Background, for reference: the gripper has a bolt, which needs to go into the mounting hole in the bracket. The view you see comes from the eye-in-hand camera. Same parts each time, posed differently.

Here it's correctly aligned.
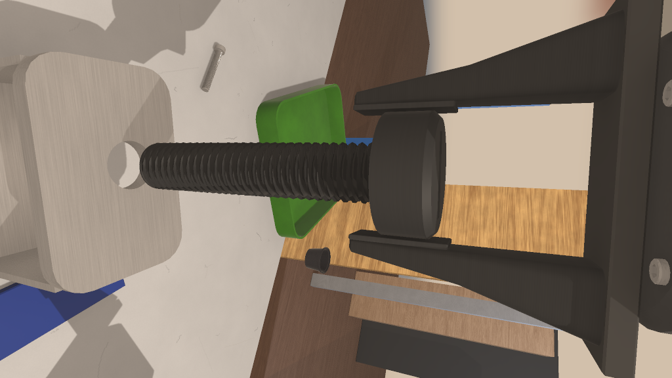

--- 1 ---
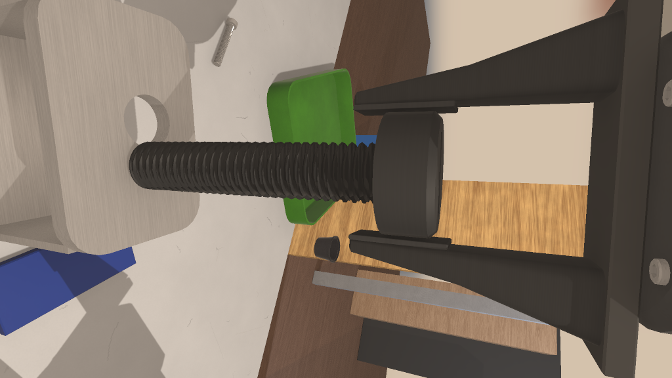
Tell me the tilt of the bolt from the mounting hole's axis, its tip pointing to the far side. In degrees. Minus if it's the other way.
-3
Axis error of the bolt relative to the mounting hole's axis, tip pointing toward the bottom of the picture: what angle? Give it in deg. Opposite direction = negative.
0
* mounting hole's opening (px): (148, 121)
